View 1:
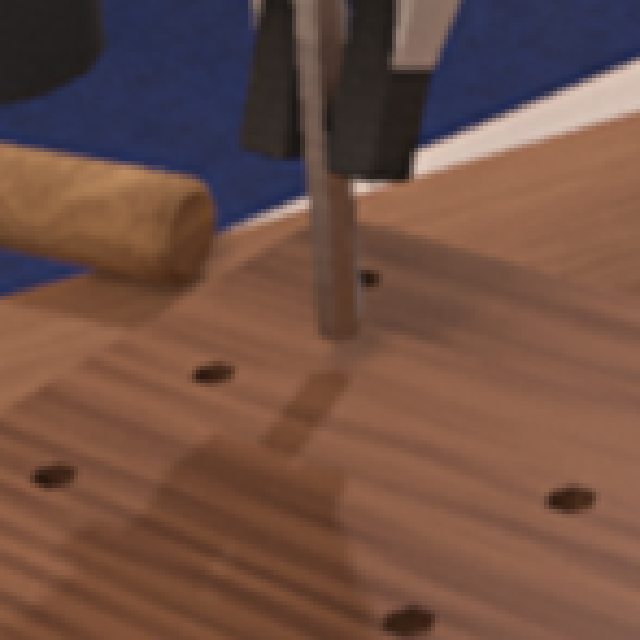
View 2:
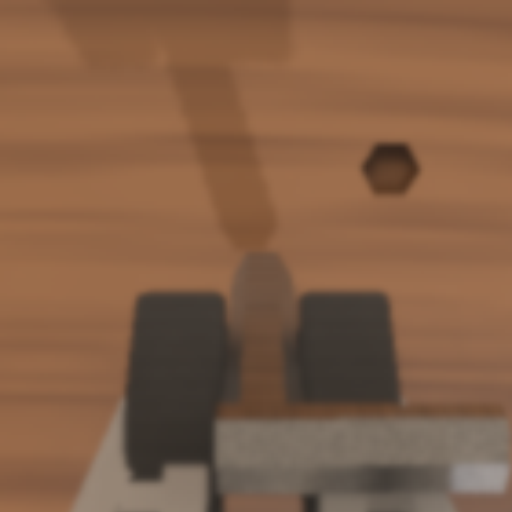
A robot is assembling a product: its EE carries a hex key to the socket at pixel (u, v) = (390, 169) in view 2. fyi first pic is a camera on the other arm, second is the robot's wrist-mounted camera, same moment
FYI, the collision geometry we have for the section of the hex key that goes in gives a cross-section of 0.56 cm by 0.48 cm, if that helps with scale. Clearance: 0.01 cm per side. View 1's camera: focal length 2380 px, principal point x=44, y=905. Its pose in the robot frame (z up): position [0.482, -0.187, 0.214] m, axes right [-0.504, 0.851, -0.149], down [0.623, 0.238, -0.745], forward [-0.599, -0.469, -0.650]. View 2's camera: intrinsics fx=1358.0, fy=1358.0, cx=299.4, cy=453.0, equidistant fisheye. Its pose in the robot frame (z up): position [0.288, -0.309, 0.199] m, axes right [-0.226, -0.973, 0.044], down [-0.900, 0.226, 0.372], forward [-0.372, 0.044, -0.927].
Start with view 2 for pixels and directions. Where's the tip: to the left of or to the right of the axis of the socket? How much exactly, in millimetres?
12.1 mm left

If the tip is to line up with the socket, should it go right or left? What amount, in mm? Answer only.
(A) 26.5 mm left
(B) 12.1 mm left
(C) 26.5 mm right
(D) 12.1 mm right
D

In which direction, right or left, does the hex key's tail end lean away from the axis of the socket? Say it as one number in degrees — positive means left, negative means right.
1.0

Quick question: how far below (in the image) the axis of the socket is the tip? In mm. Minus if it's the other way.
9.3
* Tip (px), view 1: x=340, y=332
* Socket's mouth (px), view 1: x=213, y=373
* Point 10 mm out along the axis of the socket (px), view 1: x=204, y=296
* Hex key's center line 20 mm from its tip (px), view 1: x=330, y=170
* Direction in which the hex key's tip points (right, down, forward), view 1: [0.14, 0.74, 0.66]
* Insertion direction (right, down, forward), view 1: [0.15, 0.75, 0.65]
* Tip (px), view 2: x=262, y=276
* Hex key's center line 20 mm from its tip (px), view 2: x=262, y=340
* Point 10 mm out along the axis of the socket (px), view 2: x=403, y=188
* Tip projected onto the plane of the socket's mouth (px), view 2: x=261, y=265
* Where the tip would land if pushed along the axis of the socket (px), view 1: x=342, y=363
